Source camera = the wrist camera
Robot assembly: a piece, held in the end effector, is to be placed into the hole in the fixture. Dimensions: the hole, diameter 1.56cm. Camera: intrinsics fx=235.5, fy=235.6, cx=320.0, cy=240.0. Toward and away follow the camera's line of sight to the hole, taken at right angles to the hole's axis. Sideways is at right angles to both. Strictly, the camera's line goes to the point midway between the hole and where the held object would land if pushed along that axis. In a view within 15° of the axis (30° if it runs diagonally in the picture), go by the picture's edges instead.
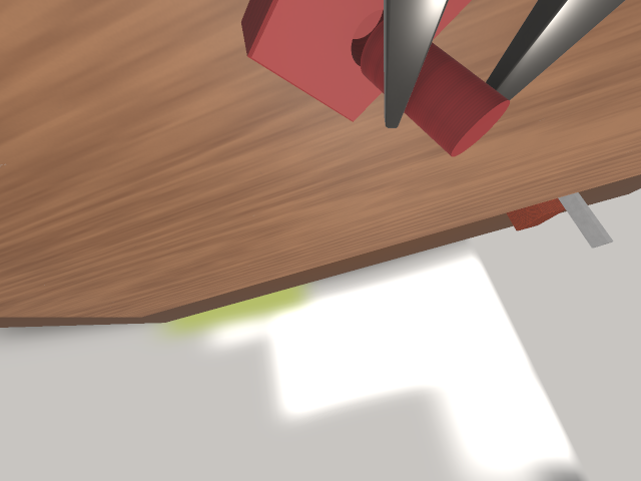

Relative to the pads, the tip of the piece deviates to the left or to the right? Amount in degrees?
34° left
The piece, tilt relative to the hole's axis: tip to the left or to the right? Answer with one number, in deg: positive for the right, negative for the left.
-16
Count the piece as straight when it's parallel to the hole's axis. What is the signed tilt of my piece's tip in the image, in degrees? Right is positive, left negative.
-16°
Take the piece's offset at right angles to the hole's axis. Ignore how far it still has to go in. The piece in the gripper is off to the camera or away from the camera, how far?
To the camera, 2 mm.
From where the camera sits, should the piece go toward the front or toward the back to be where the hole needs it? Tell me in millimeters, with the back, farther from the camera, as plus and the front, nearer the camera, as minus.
+2 mm
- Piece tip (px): (381, 49)
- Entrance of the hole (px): (375, 41)
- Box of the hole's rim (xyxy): [351, 9, 400, 68]
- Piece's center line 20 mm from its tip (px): (428, 89)
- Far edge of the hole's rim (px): (385, 60)
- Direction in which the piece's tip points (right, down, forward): [-0.56, -0.78, 0.30]
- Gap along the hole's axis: 6 mm
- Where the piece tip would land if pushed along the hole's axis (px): (374, 36)
